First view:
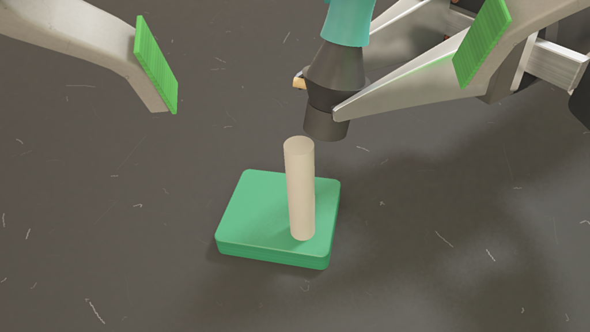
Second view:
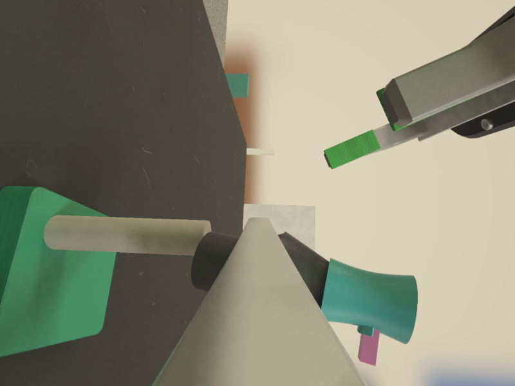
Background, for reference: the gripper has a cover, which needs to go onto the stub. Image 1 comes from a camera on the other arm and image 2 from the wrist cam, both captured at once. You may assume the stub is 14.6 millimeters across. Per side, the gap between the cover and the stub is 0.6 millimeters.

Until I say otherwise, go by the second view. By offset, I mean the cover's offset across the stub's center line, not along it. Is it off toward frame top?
No
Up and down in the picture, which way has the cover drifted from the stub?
Down
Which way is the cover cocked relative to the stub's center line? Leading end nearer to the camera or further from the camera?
further
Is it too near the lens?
Yes
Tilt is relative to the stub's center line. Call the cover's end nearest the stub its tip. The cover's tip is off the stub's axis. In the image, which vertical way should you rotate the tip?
Down
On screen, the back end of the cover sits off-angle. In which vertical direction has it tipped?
Down
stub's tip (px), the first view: [298, 145]
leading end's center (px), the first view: [324, 130]
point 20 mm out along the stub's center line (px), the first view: [297, 109]
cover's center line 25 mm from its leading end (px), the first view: [335, 81]
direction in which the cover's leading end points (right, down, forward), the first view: [-0.14, 0.82, 0.55]
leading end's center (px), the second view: [205, 259]
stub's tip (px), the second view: [207, 238]
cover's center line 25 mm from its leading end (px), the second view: [270, 275]
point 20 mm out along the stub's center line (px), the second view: [255, 240]
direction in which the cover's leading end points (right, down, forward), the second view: [-0.95, -0.16, 0.27]
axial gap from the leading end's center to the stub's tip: 2.6 mm
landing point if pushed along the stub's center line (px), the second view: [198, 259]
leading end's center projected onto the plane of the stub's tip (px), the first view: [324, 134]
